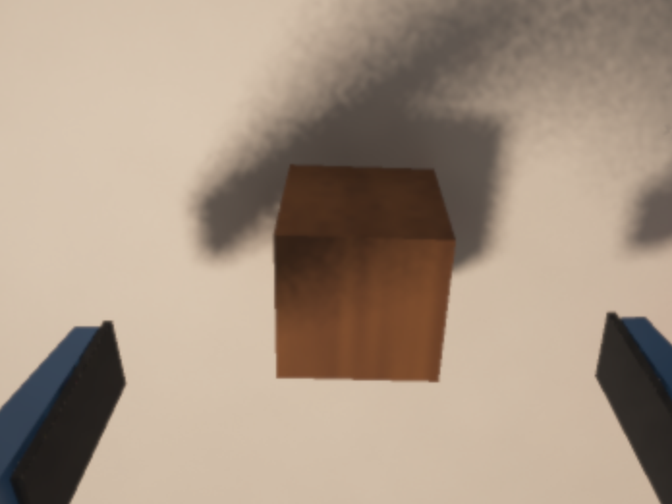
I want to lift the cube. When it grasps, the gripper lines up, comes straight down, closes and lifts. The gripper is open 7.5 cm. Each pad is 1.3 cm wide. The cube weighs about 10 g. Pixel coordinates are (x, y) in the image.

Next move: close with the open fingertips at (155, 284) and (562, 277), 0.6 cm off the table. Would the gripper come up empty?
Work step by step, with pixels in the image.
Way in: clear.
The fingers overlap it by 2.0 cm from their tips.
Width at the pads: 2.5 cm
Once gripped, the pads press on it head-on.
Weight: about 10 g
Center of mass: (360, 267), 0.9 cm horizontally from the middle of where it's gripped
The pads can hold that.
Answer: No
